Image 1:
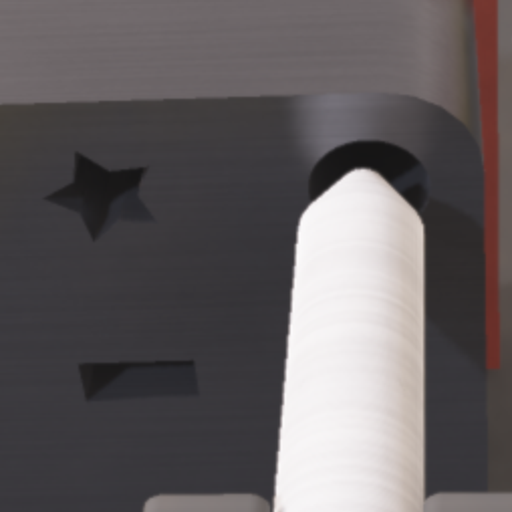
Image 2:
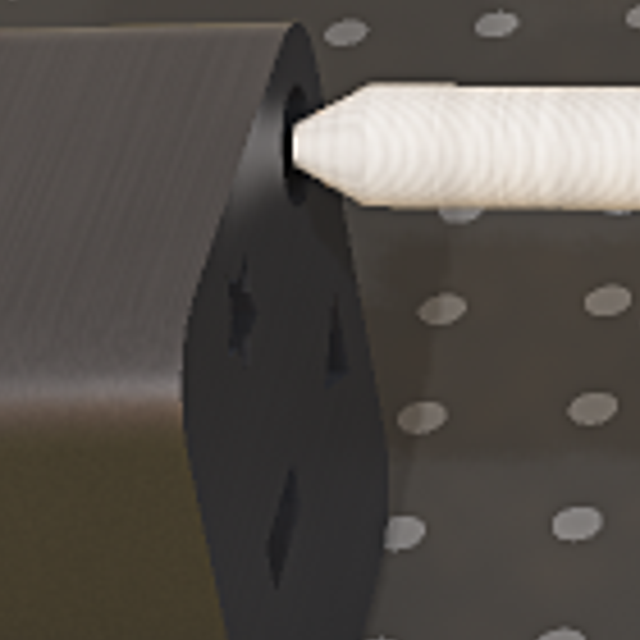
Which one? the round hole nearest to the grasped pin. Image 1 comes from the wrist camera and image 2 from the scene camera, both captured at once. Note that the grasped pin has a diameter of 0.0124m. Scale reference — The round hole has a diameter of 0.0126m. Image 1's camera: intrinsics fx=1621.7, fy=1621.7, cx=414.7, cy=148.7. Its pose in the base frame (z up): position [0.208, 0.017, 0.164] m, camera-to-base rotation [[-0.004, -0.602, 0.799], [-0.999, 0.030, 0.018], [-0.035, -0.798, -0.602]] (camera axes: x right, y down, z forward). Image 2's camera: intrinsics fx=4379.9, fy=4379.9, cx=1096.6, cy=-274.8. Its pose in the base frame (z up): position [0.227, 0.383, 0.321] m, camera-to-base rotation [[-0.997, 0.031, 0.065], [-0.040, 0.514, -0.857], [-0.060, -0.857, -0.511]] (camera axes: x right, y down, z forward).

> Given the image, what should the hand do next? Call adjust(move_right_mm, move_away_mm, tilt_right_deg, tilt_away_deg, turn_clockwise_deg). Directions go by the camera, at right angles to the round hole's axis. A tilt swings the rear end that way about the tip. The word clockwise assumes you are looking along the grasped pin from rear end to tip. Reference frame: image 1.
adjust(0.6, 0.5, 0, -2, 0)
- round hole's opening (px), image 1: (369,188)
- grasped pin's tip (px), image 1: (363,186)
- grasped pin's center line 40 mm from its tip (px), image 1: (350,498)
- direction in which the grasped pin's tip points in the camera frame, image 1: [0.00, -0.63, 0.77]
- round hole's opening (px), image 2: (297,145)
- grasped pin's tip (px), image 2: (297,144)
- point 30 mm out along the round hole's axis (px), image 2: (588,138)
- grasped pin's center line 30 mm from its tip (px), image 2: (590,148)
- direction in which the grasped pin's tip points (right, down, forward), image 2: [-1.00, -0.01, 0.05]
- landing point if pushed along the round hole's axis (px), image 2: (295,144)
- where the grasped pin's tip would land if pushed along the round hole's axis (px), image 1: (363,184)
